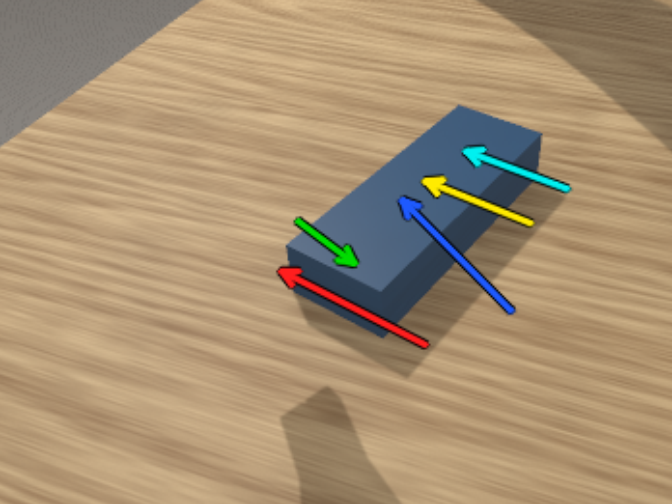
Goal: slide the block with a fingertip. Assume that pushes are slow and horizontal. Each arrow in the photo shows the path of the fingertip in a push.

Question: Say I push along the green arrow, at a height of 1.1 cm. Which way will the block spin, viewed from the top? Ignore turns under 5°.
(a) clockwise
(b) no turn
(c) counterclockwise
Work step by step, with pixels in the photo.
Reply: The push goes from [298, 221] to [354, 263].
In the photo, it goes mostly right.
The center of mass is at [425, 207].
The push's line passes below the center of mass.
Pushing right, below the center of mass, turns it counterclockwise.
Answer: c
